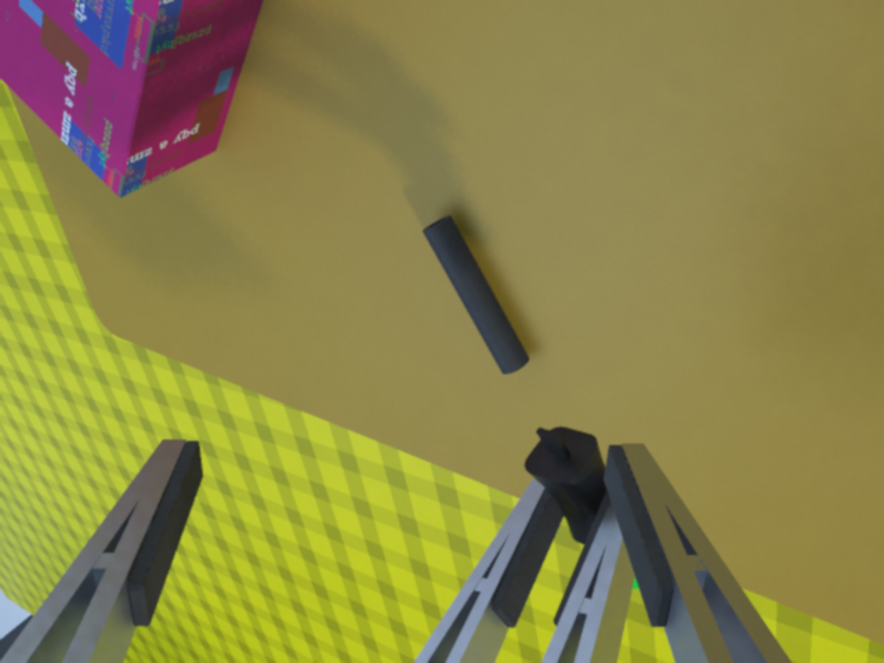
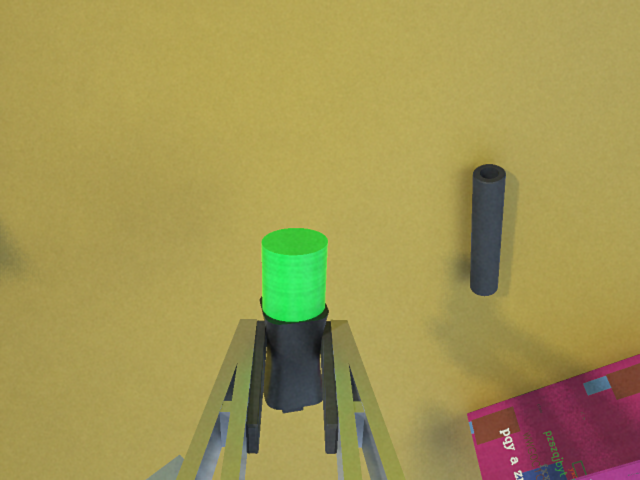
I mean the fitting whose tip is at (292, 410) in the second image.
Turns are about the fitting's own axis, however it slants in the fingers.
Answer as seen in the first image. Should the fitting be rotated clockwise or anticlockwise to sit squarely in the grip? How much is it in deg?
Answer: 13 degrees anticlockwise

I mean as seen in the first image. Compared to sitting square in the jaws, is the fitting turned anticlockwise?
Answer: no

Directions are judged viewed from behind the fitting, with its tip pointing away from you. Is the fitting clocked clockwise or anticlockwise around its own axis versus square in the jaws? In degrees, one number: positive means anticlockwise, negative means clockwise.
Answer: 13
